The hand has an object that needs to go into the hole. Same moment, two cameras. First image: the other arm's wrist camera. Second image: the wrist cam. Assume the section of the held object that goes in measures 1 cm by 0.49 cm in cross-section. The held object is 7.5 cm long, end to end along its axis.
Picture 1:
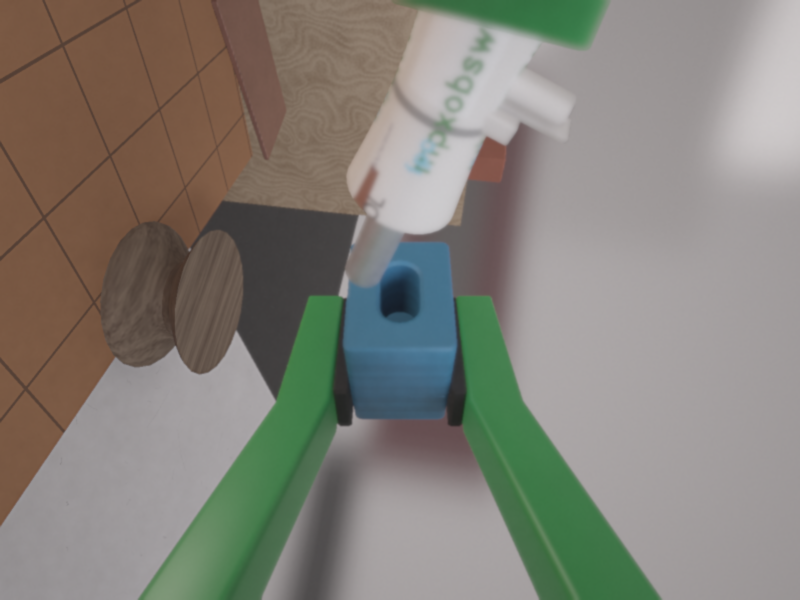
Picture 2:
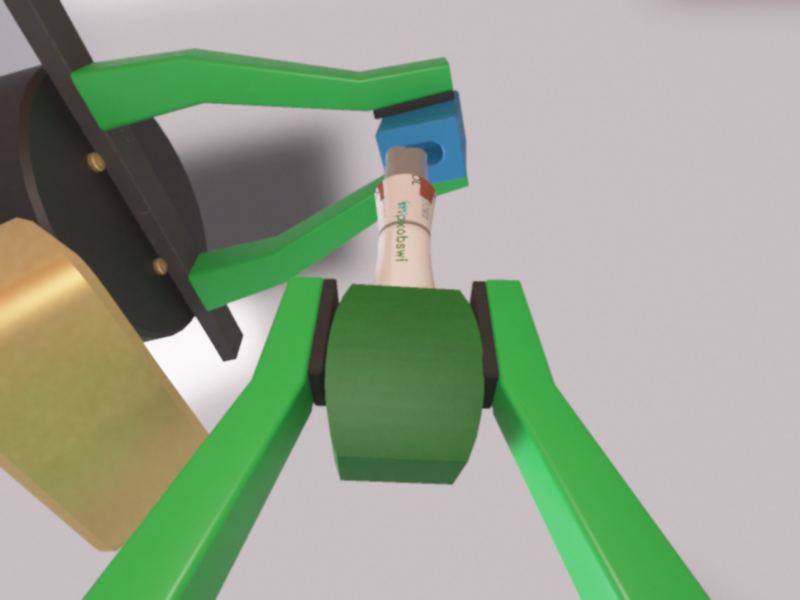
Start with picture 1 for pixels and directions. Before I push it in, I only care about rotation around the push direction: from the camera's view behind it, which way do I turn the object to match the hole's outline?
Counterclockwise
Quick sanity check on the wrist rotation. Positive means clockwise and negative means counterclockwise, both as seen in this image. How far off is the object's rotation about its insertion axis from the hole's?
18.3°
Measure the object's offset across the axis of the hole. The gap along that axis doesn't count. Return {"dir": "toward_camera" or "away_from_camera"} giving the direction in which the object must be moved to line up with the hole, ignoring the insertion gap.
{"dir": "away_from_camera"}
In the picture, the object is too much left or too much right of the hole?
Too much left
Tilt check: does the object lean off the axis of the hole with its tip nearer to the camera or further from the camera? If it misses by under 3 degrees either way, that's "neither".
neither
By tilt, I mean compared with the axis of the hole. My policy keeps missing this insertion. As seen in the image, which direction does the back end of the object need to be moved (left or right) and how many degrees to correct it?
Left, 19.8 degrees
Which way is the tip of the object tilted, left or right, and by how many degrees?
Left, 19.8 degrees
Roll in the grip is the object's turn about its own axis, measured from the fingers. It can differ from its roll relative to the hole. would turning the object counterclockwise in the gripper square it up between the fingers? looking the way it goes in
yes
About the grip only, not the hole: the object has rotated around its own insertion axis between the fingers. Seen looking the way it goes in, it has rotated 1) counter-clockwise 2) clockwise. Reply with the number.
2
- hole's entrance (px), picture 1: [399, 290]
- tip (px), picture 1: [368, 261]
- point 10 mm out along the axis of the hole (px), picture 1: [399, 246]
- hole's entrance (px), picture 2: [421, 156]
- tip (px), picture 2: [406, 155]
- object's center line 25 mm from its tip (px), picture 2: [404, 234]
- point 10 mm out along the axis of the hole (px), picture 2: [418, 171]
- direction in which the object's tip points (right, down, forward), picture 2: [0.02, -0.84, 0.54]
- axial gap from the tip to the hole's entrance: 9.0 mm
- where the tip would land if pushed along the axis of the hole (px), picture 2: [409, 141]
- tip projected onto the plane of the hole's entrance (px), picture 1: [371, 301]
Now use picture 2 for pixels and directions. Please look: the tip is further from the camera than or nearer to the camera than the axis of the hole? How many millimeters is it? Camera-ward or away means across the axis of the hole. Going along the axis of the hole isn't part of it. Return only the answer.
3.1 mm nearer
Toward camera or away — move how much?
3.1 mm away from the camera.
